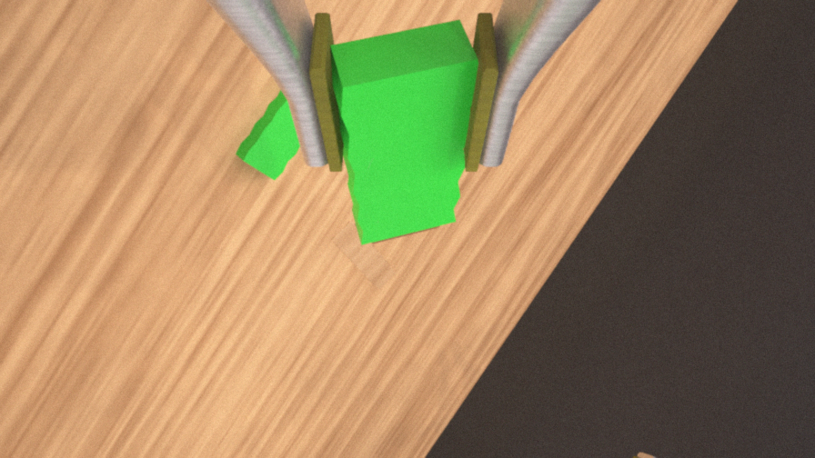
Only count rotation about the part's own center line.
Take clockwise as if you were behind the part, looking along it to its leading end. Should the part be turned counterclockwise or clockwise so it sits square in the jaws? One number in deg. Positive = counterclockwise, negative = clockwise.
-16

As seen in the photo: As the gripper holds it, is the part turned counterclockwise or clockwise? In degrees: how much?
16° counterclockwise

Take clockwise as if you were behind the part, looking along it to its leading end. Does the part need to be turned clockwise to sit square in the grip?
yes

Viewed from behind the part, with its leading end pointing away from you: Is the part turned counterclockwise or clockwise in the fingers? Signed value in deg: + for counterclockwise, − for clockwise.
16
